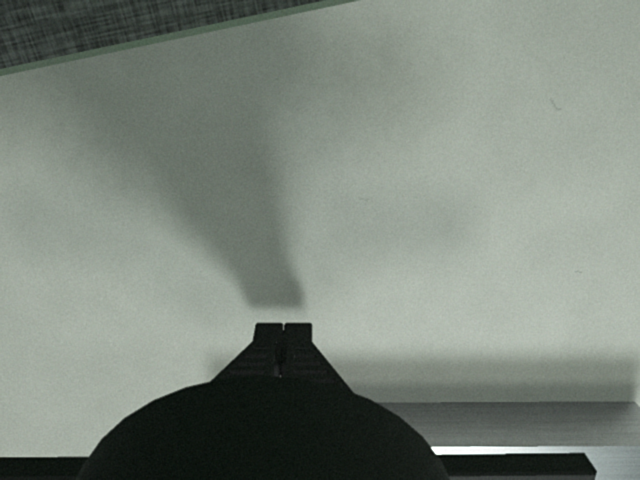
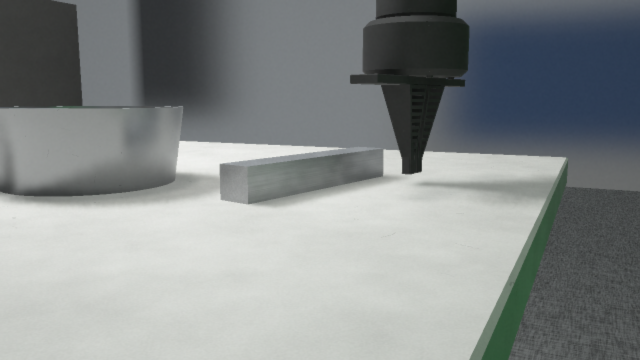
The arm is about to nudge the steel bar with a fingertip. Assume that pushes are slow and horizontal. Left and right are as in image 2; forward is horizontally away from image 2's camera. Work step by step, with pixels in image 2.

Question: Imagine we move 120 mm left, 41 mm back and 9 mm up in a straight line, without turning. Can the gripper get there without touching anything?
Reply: Path of the gripper's tip: (411, 172) to (245, 168)
Height above the table: 8 mm to 17 mm
After 60 mm, a finger hits the steel bar at (324, 156).
Answer: No
